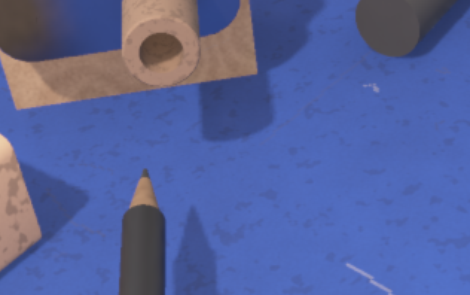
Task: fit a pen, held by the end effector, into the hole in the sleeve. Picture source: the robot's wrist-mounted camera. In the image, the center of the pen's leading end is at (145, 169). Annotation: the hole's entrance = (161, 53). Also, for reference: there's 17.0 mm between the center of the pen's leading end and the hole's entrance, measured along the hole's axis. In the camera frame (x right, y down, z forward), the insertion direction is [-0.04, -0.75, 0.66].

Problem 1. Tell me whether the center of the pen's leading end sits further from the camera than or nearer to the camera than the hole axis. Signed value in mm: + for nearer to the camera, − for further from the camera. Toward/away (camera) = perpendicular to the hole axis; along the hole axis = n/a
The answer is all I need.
-14
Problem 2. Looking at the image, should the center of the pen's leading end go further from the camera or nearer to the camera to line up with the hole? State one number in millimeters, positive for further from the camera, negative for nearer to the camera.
-14
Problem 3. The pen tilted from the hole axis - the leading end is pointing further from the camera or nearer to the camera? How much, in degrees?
Further, 1.3 deg
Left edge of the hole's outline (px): (138, 53)
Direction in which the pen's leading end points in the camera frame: [-0.02, -0.74, 0.67]
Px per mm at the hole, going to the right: 5.2
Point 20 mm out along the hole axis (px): (163, 113)
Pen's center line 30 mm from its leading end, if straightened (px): (146, 276)
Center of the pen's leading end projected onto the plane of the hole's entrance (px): (144, 117)
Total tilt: 1.8 deg
